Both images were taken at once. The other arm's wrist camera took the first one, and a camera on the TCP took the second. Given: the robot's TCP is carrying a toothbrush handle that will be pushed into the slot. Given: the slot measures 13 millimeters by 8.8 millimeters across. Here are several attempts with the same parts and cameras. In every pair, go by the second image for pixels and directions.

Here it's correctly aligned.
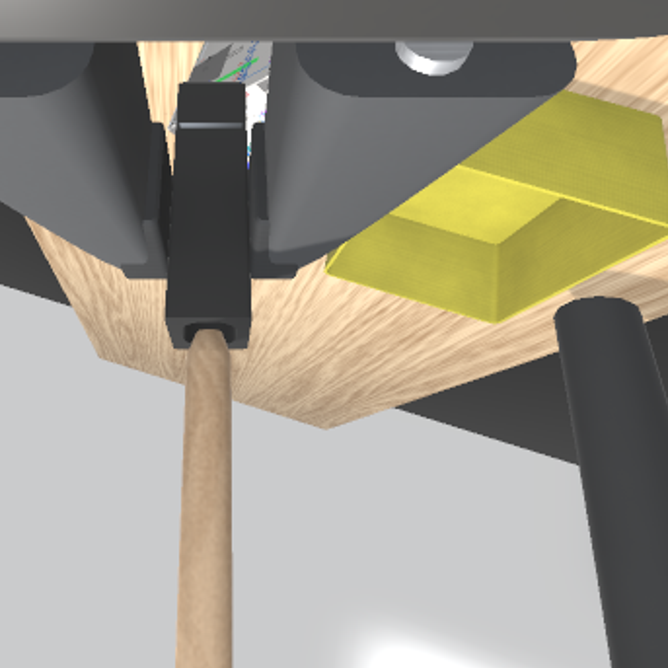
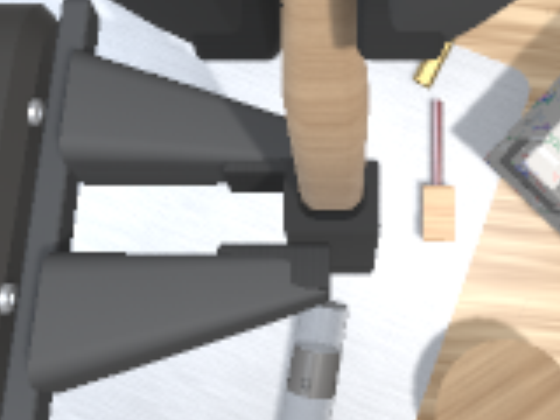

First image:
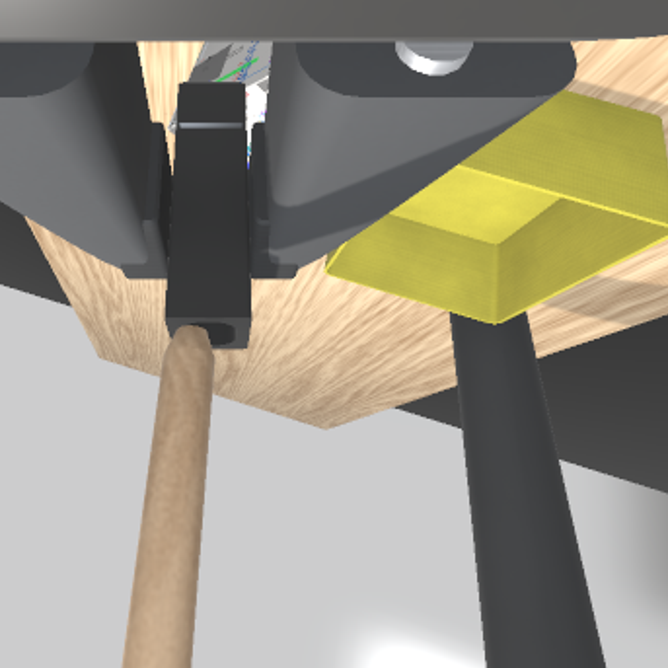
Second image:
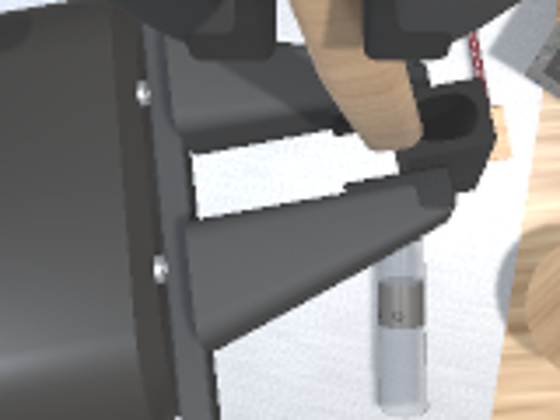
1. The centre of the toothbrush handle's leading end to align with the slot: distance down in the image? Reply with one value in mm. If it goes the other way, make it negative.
-4
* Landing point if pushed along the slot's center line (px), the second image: (392, 138)
